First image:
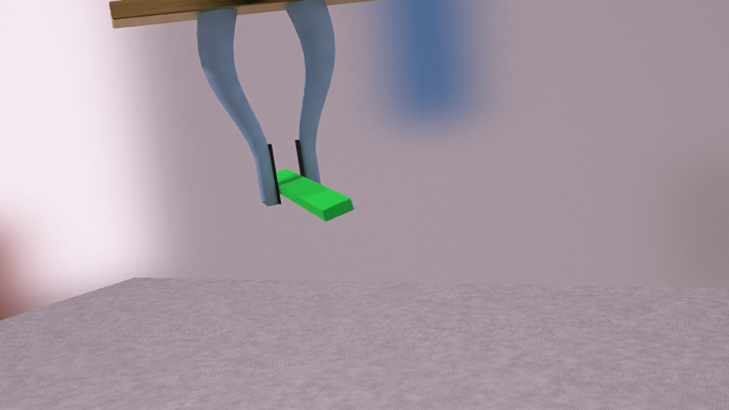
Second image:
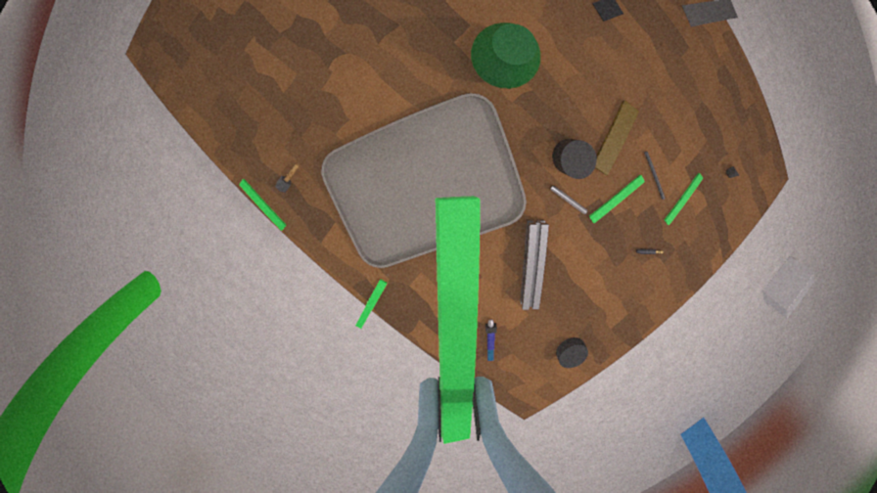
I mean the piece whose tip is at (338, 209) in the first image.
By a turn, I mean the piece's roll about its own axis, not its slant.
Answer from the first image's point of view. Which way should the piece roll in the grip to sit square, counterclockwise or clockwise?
Clockwise
